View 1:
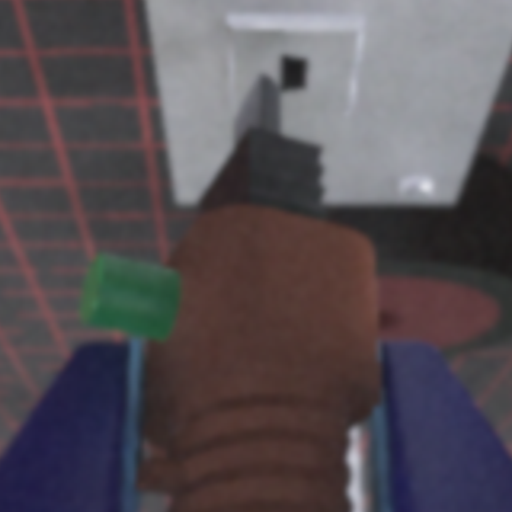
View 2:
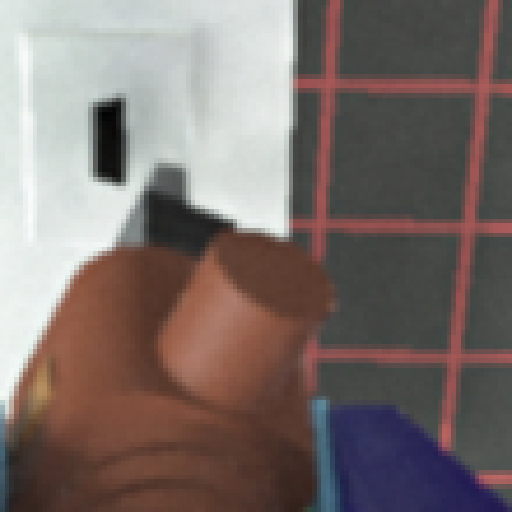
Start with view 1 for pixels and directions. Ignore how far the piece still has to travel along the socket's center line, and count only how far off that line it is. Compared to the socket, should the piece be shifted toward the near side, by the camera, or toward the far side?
Toward the far side, 2.1 mm.

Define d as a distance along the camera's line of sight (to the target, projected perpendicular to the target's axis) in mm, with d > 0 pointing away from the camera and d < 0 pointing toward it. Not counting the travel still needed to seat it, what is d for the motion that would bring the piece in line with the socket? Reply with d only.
2.1

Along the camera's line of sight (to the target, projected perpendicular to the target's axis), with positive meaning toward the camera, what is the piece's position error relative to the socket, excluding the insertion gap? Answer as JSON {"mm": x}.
{"mm": 2.1}

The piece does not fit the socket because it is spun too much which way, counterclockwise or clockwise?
clockwise

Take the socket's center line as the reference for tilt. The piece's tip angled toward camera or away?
away

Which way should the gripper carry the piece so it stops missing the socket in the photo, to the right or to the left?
It should carry it to the right.

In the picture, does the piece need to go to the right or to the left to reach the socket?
It needs to go to the right.

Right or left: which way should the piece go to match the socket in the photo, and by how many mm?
Right, 3.3 mm
